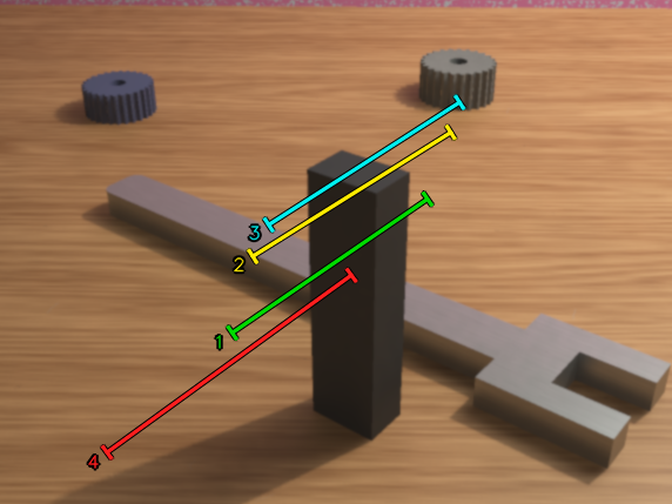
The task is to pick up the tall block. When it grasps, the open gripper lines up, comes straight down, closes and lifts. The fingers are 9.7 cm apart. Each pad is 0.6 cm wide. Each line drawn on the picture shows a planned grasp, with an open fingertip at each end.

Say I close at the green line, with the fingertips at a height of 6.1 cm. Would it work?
Yes.
